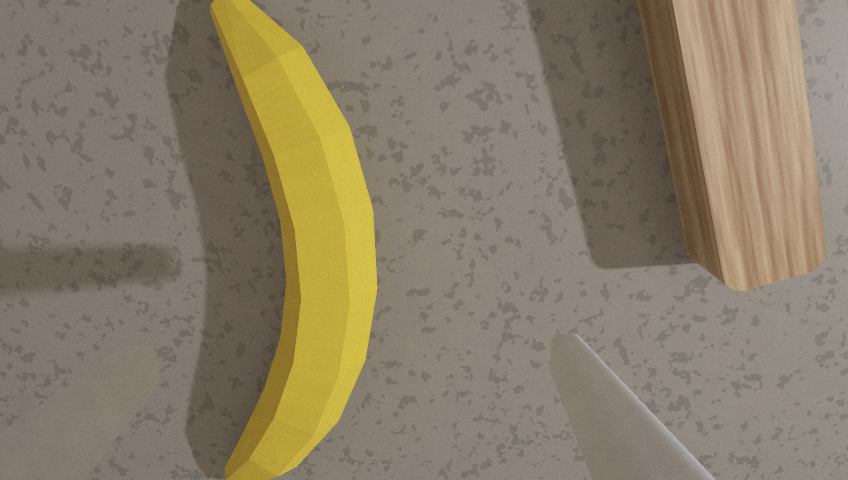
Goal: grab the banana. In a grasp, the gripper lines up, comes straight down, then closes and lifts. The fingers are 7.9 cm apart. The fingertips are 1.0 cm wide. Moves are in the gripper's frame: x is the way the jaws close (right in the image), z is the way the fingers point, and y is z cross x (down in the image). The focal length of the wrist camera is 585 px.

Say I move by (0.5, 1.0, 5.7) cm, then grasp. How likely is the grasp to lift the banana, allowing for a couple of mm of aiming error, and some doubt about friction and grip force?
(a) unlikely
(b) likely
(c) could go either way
c

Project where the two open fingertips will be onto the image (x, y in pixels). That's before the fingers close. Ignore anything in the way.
(263, 297) and (527, 290)
